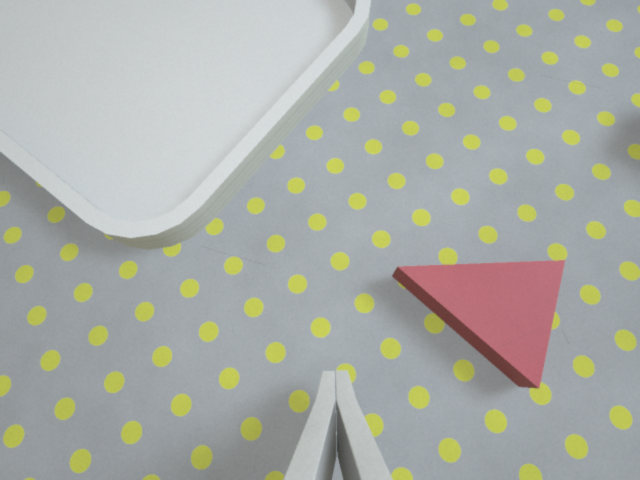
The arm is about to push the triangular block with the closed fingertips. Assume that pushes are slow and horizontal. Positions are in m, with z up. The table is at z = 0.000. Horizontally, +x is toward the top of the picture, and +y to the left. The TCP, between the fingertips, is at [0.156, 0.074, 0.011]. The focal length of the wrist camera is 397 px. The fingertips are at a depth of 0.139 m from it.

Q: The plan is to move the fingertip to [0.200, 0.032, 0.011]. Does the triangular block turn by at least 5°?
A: Yes

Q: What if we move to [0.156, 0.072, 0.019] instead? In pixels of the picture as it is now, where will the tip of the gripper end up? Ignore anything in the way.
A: [340, 398]

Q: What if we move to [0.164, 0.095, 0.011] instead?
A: [275, 371]

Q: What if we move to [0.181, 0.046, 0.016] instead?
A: [414, 322]

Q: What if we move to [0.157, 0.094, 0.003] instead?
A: [280, 393]
